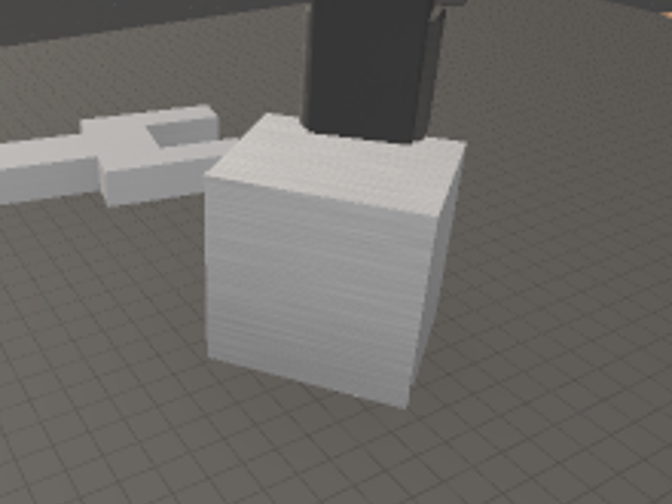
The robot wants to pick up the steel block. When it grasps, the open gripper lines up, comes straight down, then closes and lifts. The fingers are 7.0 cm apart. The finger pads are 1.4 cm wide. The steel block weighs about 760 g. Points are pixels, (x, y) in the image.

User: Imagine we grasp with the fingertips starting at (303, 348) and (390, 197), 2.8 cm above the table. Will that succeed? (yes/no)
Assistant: yes
